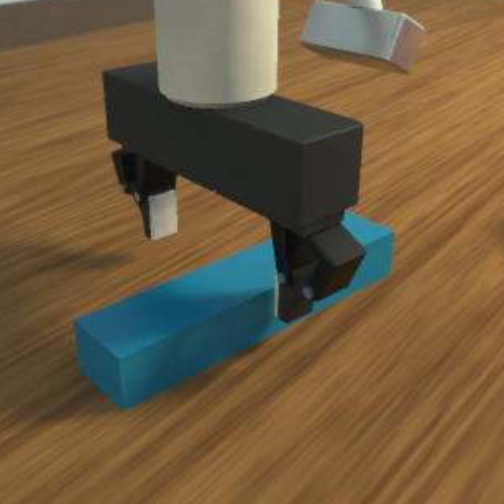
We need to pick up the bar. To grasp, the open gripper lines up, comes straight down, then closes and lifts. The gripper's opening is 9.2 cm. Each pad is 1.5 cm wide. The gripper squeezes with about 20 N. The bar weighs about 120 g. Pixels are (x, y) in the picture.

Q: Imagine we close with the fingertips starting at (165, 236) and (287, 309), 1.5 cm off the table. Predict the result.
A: It's held firmly, and lifts cleanly.
